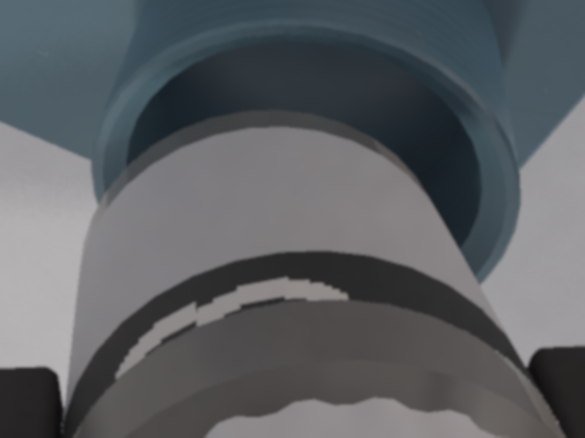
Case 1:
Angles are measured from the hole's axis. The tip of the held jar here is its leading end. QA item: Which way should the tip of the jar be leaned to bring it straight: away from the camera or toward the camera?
The tip should be leaned 15.0° toward the camera.

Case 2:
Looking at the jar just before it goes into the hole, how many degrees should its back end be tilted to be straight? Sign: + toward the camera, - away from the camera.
-15.0°

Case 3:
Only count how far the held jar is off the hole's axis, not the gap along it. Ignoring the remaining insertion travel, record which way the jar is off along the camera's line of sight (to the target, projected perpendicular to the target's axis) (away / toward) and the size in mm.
Away, 2.0 mm

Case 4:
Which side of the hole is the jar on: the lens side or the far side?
the far side

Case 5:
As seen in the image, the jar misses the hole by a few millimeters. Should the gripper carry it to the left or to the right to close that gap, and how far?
To the right, 2.7 mm

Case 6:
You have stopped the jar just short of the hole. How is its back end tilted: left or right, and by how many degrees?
Right, 10.9°
